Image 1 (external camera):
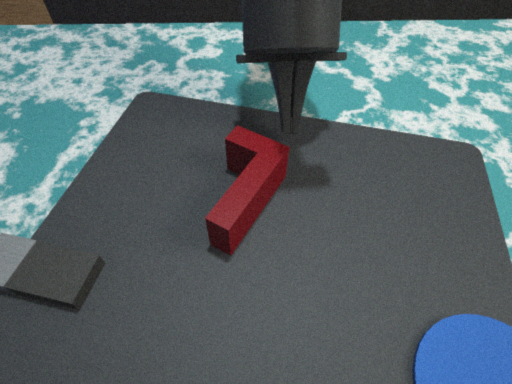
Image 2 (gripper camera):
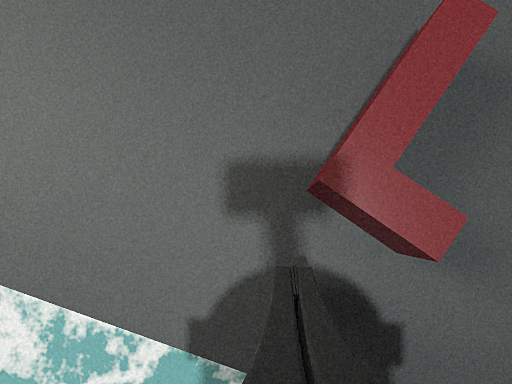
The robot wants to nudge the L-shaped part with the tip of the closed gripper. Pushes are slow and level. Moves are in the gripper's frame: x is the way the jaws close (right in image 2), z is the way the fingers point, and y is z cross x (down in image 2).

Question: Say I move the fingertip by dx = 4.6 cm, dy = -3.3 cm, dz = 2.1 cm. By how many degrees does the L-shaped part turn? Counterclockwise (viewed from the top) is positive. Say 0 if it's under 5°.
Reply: 23

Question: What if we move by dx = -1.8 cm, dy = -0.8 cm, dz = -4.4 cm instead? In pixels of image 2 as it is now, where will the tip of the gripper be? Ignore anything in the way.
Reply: (235, 376)

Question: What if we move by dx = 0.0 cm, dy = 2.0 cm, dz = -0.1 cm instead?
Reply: (290, 320)

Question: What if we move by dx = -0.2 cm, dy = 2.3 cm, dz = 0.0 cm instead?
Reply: (286, 323)

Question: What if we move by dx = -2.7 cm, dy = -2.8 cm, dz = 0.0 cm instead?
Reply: (218, 216)

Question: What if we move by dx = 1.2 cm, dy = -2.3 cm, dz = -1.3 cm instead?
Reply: (337, 254)

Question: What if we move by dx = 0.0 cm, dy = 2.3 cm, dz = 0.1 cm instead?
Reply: (290, 323)
